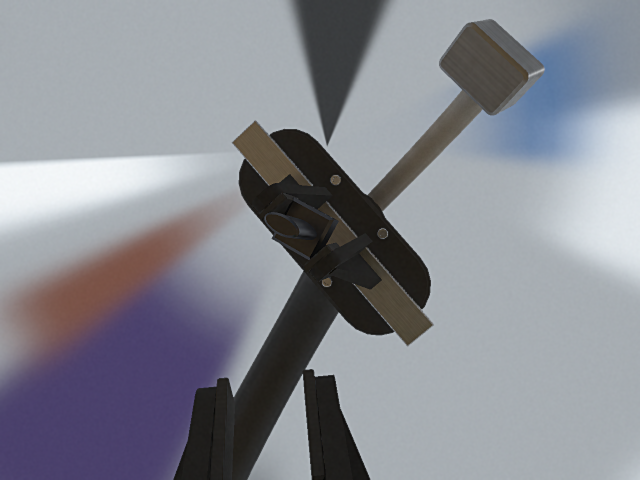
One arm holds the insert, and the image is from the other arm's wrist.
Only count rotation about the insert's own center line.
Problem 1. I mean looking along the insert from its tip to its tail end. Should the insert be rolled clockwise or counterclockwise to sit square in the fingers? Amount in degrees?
Clockwise, 20 degrees

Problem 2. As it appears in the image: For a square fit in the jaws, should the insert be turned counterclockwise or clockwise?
Clockwise
